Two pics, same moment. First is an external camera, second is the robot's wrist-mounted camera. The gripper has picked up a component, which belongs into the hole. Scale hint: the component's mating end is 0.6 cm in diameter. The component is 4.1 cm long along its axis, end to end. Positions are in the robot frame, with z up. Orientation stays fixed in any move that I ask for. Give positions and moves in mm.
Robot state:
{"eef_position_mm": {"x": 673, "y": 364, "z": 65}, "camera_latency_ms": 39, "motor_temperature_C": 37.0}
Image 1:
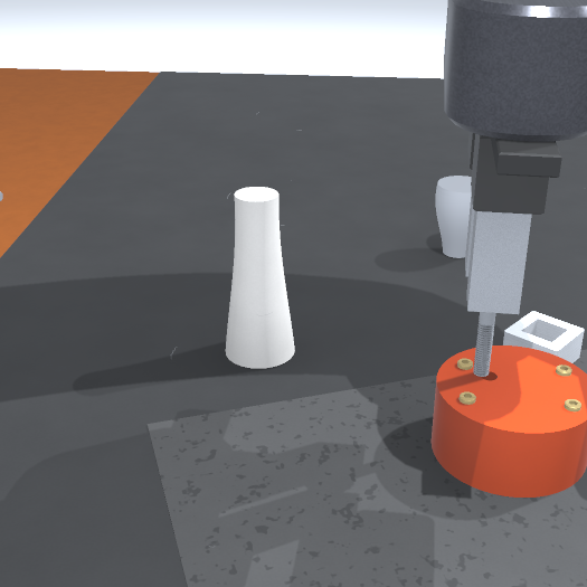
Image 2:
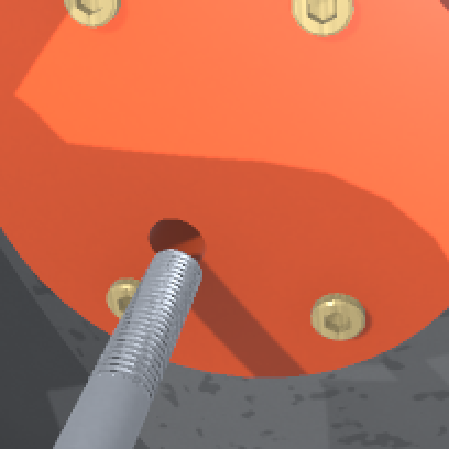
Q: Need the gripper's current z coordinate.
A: 65 mm

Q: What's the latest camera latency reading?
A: 39 ms

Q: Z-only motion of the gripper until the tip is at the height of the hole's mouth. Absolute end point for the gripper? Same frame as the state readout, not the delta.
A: {"x": 673, "y": 364, "z": 64}

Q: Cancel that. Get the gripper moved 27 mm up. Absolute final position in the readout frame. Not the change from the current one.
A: {"x": 673, "y": 364, "z": 92}
